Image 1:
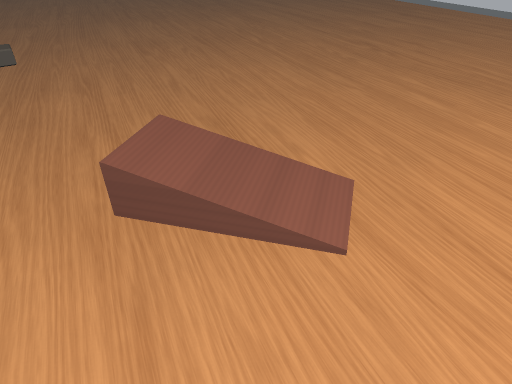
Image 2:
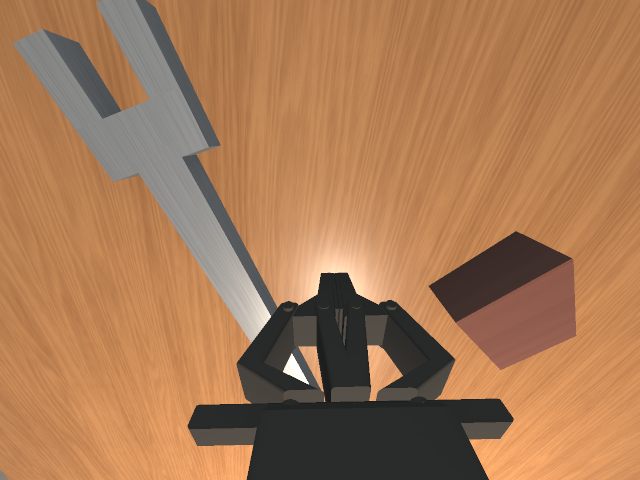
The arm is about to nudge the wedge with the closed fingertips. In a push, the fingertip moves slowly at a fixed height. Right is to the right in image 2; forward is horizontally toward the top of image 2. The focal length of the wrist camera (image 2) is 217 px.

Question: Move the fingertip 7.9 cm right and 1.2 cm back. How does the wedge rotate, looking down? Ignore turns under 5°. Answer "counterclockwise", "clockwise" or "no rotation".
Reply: no rotation
